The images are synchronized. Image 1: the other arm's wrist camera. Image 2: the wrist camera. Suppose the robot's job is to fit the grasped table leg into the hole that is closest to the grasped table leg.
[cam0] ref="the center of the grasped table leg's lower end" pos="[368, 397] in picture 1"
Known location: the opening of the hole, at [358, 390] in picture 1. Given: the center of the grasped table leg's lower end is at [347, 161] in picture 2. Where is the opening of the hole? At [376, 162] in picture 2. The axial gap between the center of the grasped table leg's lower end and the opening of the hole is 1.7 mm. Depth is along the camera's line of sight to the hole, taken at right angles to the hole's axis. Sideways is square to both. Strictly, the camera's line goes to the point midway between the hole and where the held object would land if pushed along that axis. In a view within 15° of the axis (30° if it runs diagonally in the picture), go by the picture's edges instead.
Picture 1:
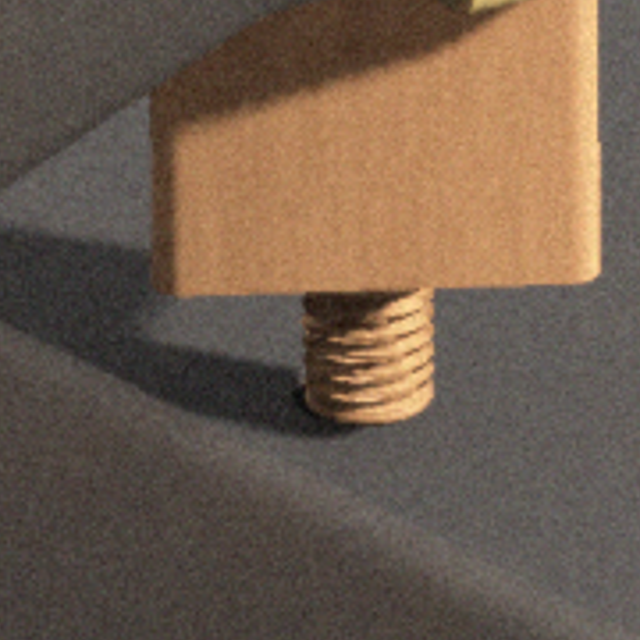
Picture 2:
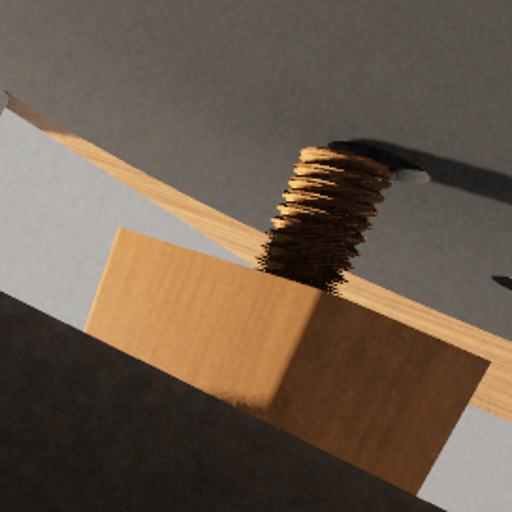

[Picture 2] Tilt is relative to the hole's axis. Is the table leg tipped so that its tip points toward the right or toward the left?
Its tip points toward the left.
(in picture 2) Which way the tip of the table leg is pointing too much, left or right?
It points too much to the left.
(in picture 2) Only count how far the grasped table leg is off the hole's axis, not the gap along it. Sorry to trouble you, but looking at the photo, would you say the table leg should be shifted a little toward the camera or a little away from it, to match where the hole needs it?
away
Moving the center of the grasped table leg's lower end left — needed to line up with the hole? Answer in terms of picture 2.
No
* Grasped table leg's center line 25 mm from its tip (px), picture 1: [365, 80]
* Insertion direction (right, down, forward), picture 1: [-0.01, 0.83, 0.56]
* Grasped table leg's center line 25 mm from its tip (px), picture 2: [258, 365]
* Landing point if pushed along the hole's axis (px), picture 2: [355, 147]
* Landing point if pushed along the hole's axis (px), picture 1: [367, 416]
